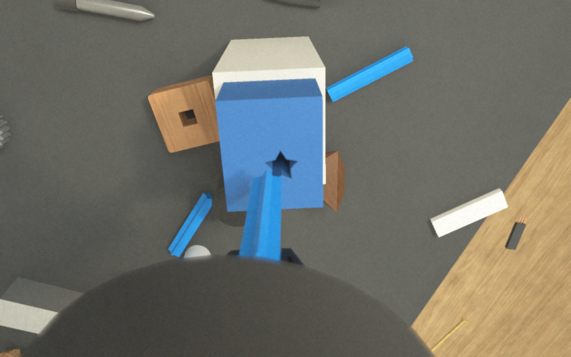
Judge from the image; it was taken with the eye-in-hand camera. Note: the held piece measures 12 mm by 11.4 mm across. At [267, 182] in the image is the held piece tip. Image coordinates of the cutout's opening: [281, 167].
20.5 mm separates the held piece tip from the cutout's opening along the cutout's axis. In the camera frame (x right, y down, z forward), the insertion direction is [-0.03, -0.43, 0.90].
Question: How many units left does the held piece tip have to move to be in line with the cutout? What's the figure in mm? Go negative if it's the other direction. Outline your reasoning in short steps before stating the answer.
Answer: Leading end at [267, 182], cutout at [281, 167]
Gap along the axis ≈ 20.5 mm
Pushed straight in, it lands at [268, 162]
Its miss has a component of 12.9 px left
Scale that way ≈ 2.16 px/mm
Offset = 12.9 / 2.16 = 6.0 mm
Answer: -6.0

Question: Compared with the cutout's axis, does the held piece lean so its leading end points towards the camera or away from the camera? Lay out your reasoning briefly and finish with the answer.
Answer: Leading end at [267, 182]
50 mm back along its center line: [261, 243]
If it were straight, that would be at [266, 250]
The difference has a component of 7.1 px towards the camera
At about 2.66 px/mm, that's 7.1 / 2.66 = 2.7 mm
Its rear end leans asin(2.7 / 50) = 3° that way, so its leading end points away from the camera
Answer: Away

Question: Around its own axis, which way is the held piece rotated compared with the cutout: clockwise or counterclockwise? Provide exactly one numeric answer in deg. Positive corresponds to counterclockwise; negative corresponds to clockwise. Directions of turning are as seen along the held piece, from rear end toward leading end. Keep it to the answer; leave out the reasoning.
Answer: 0

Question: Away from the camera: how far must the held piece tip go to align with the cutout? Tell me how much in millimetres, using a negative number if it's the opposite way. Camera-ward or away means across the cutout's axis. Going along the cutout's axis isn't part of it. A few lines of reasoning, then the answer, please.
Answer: Leading end at [267, 182], cutout at [281, 167]
Gap along the axis ≈ 20.5 mm
Pushed straight in, it lands at [268, 162]
Its miss has a component of 4.3 px towards the camera
Scale that way ≈ 1.99 px/mm
Offset = 4.3 / 1.99 = 2.2 mm
Answer: +2.2

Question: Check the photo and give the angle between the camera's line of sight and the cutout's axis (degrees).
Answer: 24

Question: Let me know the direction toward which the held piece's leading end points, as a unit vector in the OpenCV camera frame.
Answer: [0.00, -0.38, 0.93]

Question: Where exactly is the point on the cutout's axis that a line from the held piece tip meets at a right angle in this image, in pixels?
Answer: [282, 186]
